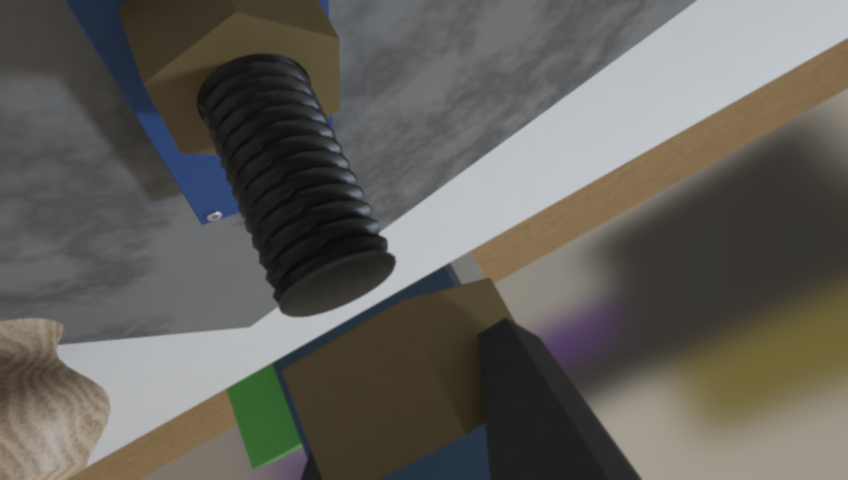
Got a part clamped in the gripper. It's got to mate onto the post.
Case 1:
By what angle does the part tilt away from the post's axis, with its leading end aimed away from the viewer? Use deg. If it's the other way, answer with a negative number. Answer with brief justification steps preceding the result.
If it were straight, the part would be seen about 80° from end-on
It's seen about 80° from end-on
Its rear end leans 80 - 80 = 0°
Answer: 0

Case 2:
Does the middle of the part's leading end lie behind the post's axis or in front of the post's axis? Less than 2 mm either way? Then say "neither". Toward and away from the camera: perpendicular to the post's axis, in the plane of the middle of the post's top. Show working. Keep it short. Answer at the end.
Leading end at [388, 335], post at [341, 289]
Gap along the axis ≈ 10.7 mm
Pushed straight on, it lands at [365, 285]
Its miss has a component of 6.2 px away from the viewer
Scale that way ≈ 1.53 px/mm
Offset = 6.2 / 1.53 = 4.1 mm
Answer: behind

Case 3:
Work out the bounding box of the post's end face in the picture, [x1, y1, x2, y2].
[284, 259, 394, 317]

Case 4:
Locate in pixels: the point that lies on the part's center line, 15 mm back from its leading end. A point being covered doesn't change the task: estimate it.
[423, 411]

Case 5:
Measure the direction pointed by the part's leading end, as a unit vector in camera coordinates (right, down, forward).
[-0.44, -0.84, 0.31]

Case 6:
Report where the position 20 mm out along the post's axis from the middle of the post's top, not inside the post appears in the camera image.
[386, 390]

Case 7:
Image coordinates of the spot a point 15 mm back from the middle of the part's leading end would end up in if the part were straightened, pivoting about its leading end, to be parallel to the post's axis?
[423, 411]

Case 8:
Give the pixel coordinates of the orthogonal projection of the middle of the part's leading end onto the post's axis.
[364, 342]
